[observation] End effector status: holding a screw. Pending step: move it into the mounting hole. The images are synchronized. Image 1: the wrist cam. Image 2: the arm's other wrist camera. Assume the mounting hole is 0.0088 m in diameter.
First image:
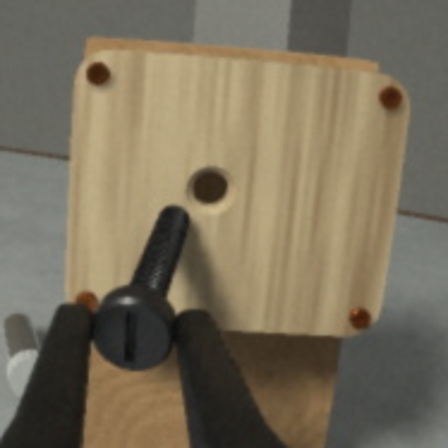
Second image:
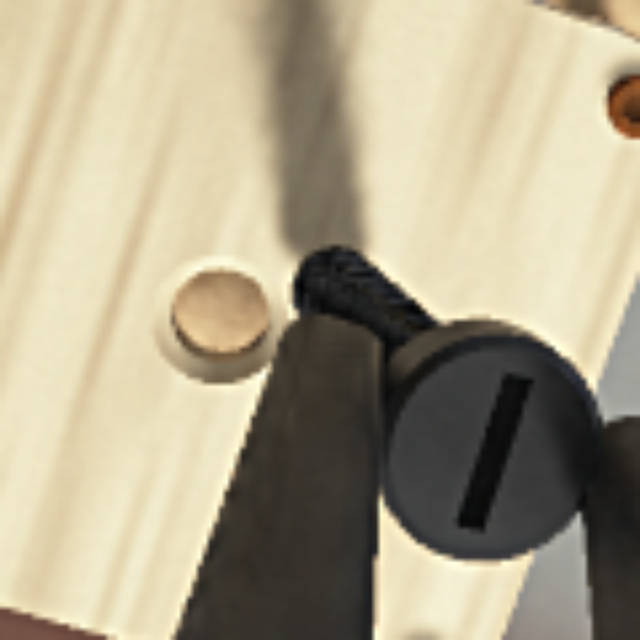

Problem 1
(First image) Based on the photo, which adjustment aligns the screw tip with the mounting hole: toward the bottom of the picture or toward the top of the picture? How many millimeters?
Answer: Up, 6 mm

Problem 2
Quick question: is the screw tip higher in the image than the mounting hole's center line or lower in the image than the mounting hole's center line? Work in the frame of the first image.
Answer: Lower

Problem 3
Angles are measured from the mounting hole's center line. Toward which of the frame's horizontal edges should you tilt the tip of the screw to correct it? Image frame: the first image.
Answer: Toward the bottom edge

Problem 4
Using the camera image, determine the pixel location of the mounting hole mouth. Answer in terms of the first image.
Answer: [211, 190]

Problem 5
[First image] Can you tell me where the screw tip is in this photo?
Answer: [174, 219]

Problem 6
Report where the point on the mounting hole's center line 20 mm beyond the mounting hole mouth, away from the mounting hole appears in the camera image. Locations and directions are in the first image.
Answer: [217, 211]

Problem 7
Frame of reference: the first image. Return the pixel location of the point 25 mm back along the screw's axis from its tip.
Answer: [157, 264]

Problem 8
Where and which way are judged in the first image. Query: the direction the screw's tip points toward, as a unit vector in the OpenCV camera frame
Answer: [0.15, -0.40, 0.90]

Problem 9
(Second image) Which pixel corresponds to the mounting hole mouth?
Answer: [219, 320]

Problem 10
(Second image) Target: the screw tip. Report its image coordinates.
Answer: [334, 289]

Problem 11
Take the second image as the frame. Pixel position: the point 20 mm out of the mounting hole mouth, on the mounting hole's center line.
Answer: [207, 392]

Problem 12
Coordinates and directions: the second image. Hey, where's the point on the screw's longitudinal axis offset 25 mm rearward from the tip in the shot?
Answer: [394, 350]

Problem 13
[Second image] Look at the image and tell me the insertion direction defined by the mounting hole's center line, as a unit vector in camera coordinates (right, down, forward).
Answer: [-0.10, -0.24, 0.97]

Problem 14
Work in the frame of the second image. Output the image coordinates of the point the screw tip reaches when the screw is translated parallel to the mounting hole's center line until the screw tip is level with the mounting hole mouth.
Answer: [334, 278]

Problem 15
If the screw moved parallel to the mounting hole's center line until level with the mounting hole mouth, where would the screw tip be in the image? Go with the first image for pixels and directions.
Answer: [174, 215]
